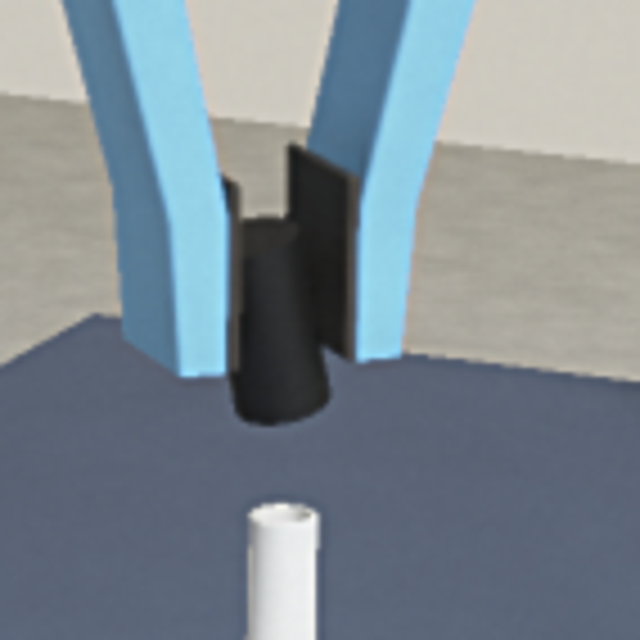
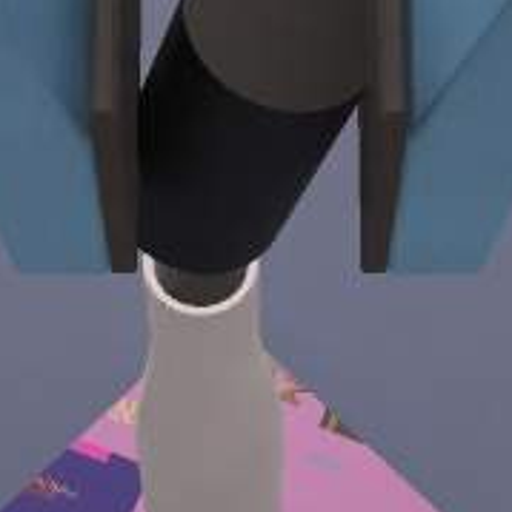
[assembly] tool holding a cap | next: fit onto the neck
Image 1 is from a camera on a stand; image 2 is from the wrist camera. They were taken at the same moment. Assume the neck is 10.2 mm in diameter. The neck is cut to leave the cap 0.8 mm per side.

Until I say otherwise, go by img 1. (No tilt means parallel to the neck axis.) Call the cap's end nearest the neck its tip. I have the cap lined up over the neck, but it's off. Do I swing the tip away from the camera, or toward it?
Toward the camera.

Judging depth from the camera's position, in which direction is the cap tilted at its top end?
Toward the camera's position
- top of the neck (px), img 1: [283, 514]
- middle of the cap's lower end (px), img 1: [283, 404]
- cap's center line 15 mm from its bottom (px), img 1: [265, 313]
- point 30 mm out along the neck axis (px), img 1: [287, 320]
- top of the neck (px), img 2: [200, 262]
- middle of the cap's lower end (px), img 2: [196, 193]
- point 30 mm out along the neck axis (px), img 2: [193, 115]
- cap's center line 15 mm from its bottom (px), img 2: [242, 103]
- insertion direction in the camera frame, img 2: [0.00, 0.35, 0.94]
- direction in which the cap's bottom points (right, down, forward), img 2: [-0.25, 0.40, 0.88]
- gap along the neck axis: 17.0 mm
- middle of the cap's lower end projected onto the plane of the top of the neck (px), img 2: [200, 270]
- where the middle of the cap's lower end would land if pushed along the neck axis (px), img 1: [281, 513]

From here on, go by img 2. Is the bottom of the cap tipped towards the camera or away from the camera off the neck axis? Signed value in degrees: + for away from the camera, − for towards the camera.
-3

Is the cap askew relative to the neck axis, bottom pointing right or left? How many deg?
15° left

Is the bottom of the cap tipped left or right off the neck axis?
left
